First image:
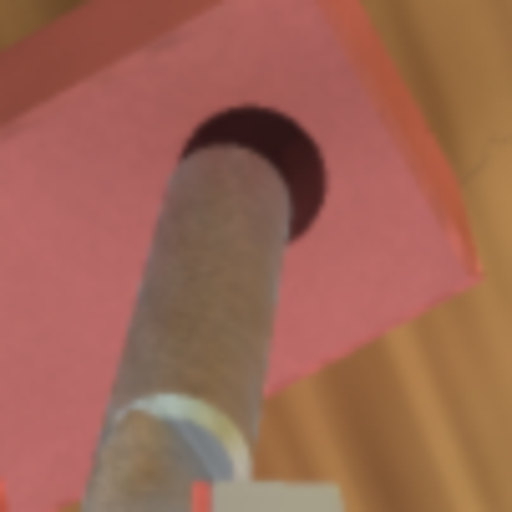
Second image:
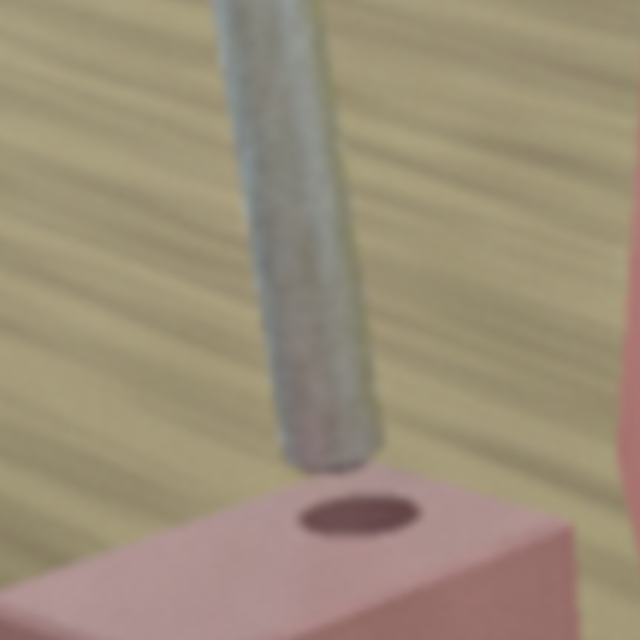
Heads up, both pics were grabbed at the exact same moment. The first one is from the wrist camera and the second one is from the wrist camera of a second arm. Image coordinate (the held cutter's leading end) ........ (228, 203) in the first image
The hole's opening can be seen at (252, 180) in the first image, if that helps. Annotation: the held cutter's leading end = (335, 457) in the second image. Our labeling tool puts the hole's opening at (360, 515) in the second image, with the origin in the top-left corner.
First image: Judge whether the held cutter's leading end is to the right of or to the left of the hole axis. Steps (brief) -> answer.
Leading end at (228, 203), hole at (252, 180)
Gap along the axis ≈ 4.9 mm
Pushed straight in, it lands at (227, 180)
Its miss has a component of 24.6 px to the left
Scale that way ≈ 15.74 px/mm
Offset = 24.6 / 15.74 = 1.6 mm
Answer: Left

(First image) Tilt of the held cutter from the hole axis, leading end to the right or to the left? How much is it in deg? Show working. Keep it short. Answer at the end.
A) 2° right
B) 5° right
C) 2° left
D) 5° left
Leading end at (228, 203)
30 mm back along its center line: (187, 396)
If it were straight, that would be at (232, 371)
The difference has a component of 45.4 px to the left
At about 18.92 px/mm, that's 45.4 / 18.92 = 2.4 mm
Its tail end leans asin(2.4 / 30) = 5° that way, so its leading end points to the right
Answer: B

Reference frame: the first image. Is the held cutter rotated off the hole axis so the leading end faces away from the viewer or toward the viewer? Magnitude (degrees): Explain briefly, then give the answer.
Leading end at (228, 203)
30 mm back along its center line: (187, 396)
If it were straight, that would be at (232, 371)
The difference has a component of 24.9 px away from the viewer
At about 18.0 px/mm, that's 24.9 / 18.0 = 1.4 mm
Its tail end leans asin(1.4 / 30) = 3° that way, so its leading end points toward the viewer
Answer: 3° toward

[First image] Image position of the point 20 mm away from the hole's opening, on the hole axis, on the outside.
(257, 281)

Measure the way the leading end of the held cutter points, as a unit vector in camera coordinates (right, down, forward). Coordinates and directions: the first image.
[-0.04, -0.53, 0.85]

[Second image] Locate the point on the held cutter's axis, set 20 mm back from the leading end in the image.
(297, 210)

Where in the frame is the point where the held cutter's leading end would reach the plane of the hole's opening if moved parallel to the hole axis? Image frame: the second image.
(340, 518)
